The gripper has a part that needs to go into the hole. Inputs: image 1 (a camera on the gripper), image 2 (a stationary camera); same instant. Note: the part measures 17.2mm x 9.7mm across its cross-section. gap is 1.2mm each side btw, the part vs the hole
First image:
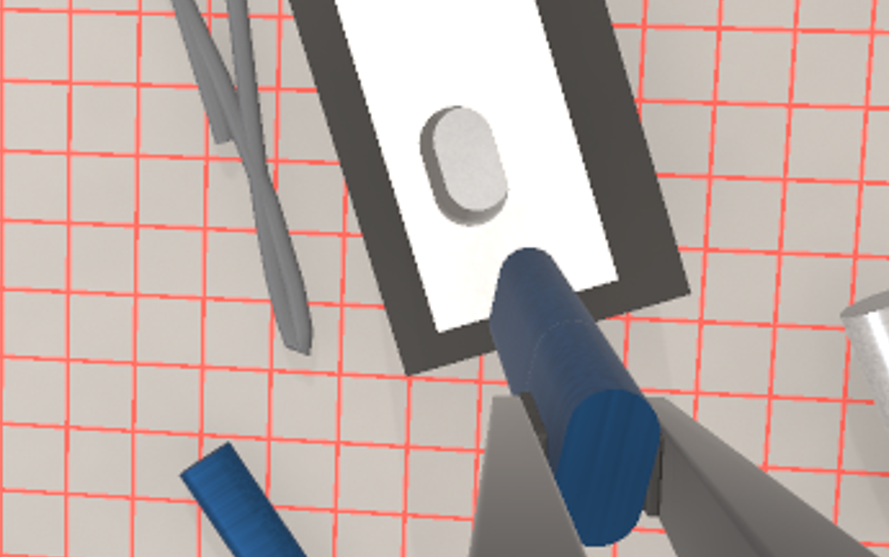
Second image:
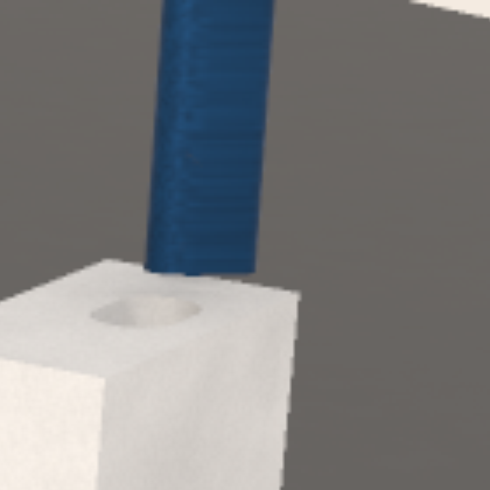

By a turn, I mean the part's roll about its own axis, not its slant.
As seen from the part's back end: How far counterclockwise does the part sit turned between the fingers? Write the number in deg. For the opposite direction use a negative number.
-10.9

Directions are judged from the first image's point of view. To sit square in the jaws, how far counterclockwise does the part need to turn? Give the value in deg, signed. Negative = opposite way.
+10.9
